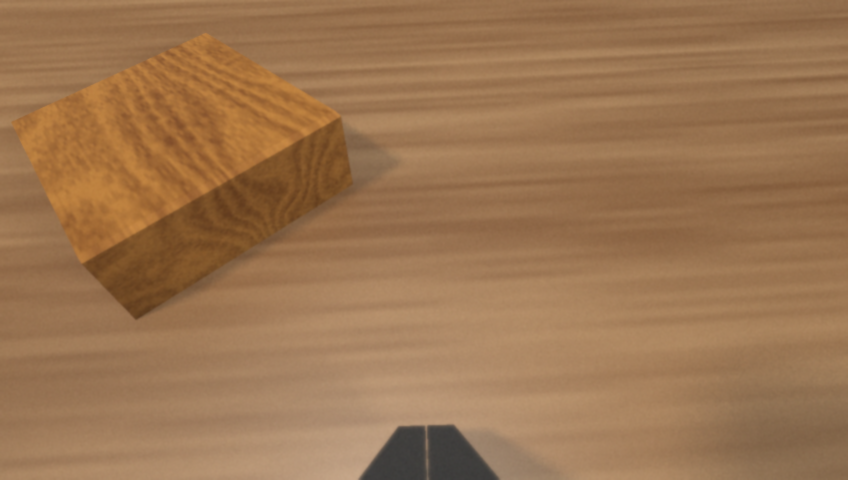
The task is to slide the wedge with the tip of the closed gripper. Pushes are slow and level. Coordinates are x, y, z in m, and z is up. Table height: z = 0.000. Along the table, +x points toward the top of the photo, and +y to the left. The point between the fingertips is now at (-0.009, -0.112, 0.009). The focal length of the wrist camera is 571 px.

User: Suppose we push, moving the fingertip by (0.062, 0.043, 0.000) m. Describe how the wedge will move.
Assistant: It slides, and turns counterclockwise by about 10° (seen from above).

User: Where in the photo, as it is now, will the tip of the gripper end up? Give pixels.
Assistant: (227, 149)

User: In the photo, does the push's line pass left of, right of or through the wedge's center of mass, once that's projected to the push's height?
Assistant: Right of it

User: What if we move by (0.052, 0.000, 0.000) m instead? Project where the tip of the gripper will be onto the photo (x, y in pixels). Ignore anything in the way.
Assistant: (426, 185)

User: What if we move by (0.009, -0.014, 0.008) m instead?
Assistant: (516, 369)
